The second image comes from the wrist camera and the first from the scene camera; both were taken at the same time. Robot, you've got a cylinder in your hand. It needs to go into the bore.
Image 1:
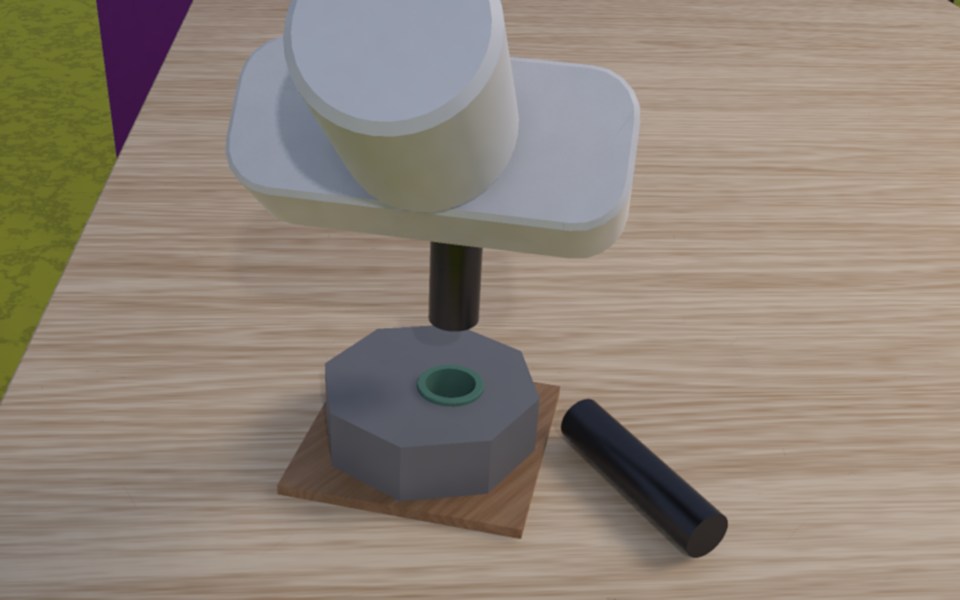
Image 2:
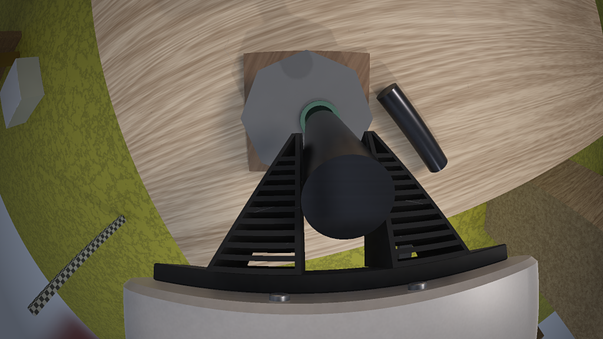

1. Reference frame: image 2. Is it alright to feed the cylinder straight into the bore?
Yes. It's lined up and straight, so guide it straight in.
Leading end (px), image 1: (453, 318)
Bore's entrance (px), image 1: (450, 382)
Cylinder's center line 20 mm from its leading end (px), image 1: (455, 278)
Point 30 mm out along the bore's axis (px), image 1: (452, 326)
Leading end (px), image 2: (323, 128)
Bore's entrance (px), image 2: (320, 120)
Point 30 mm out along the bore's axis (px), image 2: (322, 128)
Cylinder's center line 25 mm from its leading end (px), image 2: (327, 138)
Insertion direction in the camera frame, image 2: [0.02, -0.35, 0.94]
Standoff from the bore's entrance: 34.3 mm
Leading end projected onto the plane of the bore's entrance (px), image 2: (320, 120)
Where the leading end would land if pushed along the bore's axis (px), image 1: (451, 382)
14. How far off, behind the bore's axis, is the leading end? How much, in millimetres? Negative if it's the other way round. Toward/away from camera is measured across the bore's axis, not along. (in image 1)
0.2
